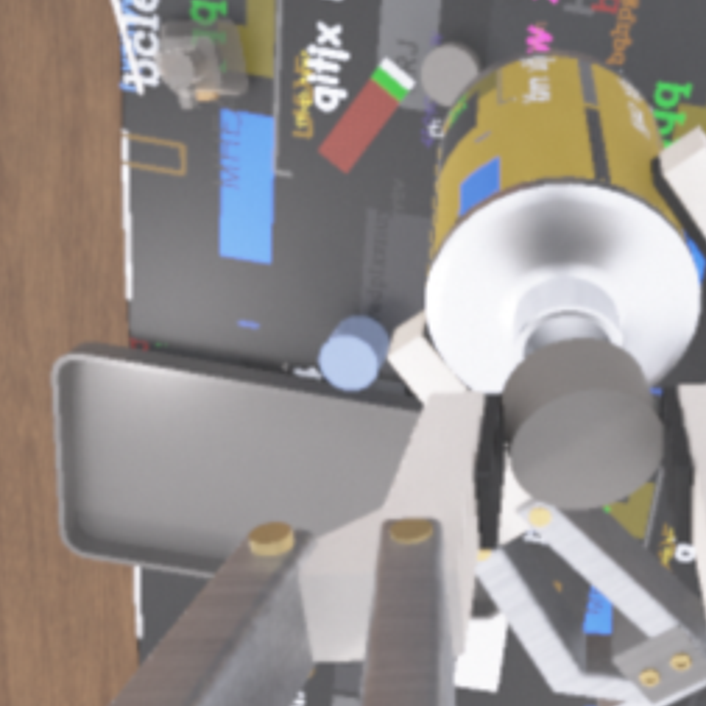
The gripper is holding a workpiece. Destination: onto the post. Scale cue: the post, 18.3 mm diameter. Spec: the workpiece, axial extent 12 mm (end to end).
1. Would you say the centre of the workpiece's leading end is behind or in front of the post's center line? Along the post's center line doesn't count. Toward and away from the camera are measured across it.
in front
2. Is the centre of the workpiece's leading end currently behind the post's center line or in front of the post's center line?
in front
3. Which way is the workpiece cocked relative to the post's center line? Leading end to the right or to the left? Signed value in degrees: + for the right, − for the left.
-6
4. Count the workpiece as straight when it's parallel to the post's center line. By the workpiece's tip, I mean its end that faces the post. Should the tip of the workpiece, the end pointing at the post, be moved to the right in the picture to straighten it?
Yes
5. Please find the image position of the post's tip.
(568, 355)
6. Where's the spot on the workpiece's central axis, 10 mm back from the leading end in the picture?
(585, 441)
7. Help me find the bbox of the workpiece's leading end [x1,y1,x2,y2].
[499, 336, 646, 454]
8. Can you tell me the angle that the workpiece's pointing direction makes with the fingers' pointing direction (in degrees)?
17°
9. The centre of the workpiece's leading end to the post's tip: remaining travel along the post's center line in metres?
0.017 m
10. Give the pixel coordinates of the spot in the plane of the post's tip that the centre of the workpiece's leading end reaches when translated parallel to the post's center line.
(568, 332)
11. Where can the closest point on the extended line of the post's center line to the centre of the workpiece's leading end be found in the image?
(573, 420)
